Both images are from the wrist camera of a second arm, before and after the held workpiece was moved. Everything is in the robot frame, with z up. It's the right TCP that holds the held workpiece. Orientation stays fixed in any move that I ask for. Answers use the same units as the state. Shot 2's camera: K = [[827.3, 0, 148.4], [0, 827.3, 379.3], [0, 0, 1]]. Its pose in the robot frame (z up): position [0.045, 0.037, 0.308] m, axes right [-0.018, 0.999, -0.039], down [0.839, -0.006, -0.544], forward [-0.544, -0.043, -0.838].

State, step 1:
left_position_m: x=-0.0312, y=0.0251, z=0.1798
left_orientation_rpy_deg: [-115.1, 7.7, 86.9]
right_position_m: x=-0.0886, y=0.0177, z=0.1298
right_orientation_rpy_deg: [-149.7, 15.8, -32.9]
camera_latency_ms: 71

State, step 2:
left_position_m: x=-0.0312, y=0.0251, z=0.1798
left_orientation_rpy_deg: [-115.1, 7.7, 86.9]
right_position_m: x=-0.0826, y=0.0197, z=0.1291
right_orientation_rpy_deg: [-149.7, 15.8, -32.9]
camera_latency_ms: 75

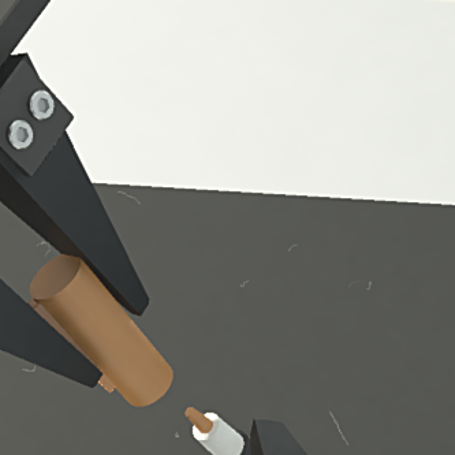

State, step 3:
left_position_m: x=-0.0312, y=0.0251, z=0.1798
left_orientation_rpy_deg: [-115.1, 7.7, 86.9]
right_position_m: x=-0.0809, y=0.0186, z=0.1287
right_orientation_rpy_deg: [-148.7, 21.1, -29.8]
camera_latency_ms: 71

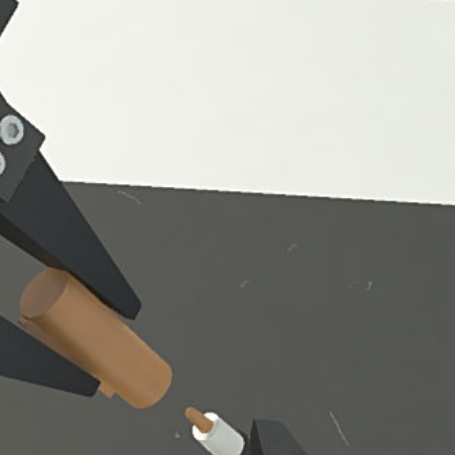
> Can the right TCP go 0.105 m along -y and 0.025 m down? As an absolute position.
x=-0.0809, y=-0.0864, z=0.1037
